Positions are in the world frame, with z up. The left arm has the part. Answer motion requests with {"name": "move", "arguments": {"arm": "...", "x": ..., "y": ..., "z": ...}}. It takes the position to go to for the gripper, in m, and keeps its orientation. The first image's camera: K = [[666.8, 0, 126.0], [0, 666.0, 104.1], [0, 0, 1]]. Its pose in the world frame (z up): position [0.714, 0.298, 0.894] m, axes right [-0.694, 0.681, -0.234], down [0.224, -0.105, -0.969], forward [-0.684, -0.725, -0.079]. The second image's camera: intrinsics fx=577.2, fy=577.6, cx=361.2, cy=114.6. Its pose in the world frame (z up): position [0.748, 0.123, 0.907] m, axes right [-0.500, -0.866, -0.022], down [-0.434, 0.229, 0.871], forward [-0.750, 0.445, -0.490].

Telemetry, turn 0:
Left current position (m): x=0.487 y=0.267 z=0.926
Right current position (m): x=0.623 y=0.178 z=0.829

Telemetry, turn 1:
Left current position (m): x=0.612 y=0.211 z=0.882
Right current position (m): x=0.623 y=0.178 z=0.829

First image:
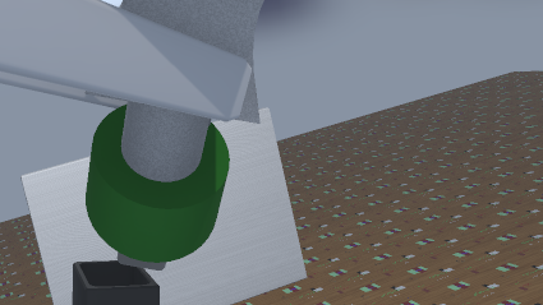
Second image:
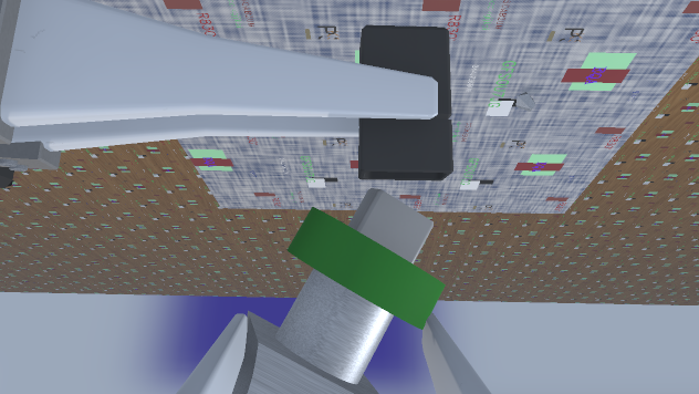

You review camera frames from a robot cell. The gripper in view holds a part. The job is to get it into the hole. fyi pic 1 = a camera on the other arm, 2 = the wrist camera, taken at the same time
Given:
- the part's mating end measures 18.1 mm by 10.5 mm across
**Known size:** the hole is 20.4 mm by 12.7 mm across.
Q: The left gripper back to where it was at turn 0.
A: {"name": "move", "arguments": {"arm": "left", "x": 0.487, "y": 0.267, "z": 0.926}}
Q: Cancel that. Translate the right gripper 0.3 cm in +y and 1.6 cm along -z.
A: {"name": "move", "arguments": {"arm": "right", "x": 0.623, "y": 0.181, "z": 0.813}}
